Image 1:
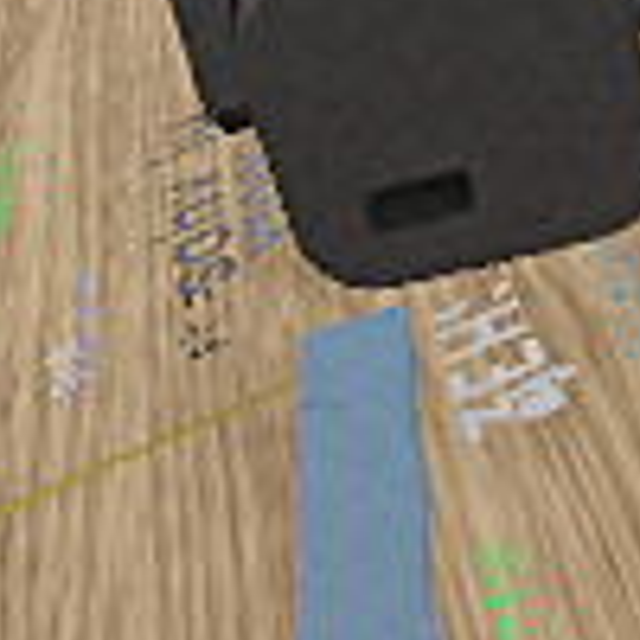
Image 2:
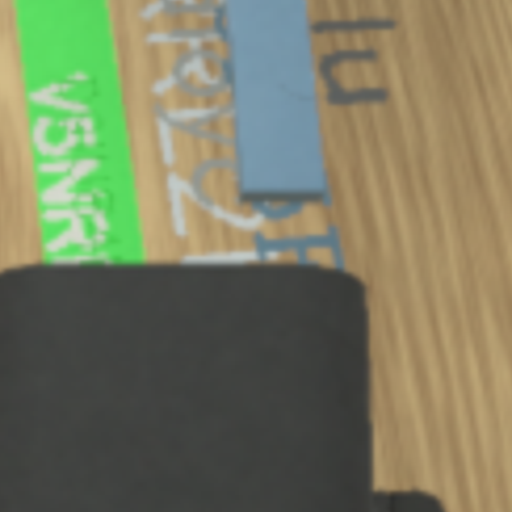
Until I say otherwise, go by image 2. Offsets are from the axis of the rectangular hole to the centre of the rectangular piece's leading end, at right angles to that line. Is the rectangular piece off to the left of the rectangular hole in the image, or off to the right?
It's off to the right.
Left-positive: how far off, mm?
-5 mm
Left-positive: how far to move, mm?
5 mm
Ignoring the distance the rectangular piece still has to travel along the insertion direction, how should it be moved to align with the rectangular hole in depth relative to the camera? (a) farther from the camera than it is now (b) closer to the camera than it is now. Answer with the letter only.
b
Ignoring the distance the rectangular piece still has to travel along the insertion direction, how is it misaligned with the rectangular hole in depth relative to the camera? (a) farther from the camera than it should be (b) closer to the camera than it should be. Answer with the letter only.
a
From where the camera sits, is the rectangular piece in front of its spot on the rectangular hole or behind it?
behind
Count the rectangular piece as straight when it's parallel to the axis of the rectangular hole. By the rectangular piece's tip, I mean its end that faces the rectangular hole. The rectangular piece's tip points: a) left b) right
b
